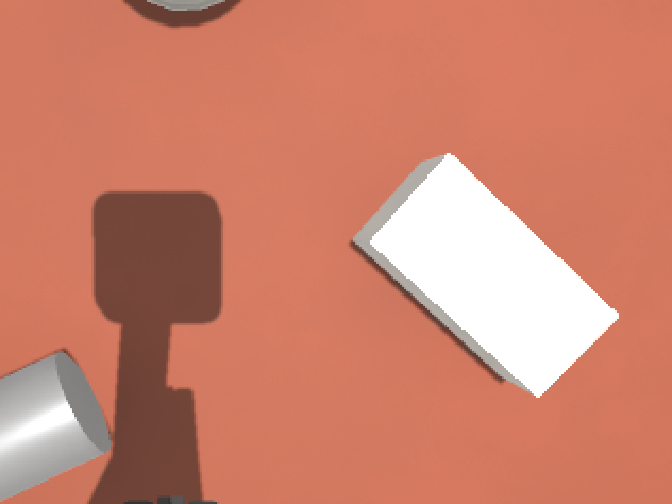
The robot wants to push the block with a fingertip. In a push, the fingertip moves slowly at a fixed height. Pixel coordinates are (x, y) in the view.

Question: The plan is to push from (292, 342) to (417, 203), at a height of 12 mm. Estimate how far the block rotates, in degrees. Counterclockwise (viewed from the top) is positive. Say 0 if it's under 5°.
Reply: -36
